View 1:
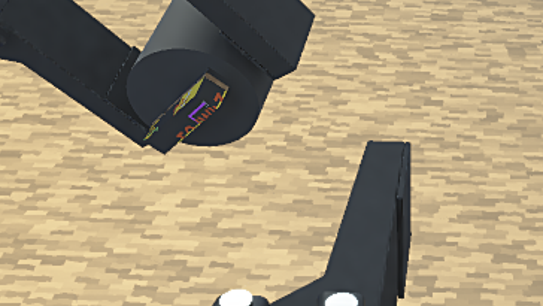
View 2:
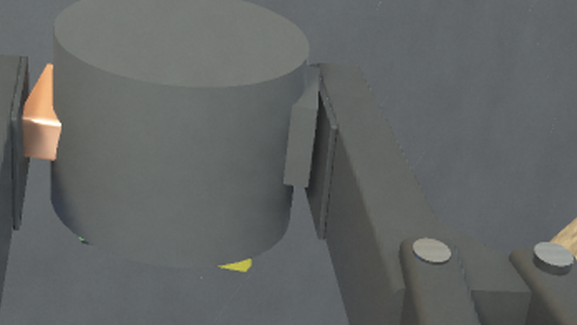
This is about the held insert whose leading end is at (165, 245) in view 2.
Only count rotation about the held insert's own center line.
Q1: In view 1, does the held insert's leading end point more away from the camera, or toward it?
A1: Toward

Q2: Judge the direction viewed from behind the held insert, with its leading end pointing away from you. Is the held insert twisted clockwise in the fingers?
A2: Yes

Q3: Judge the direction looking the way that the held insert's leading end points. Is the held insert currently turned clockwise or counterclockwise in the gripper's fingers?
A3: Clockwise
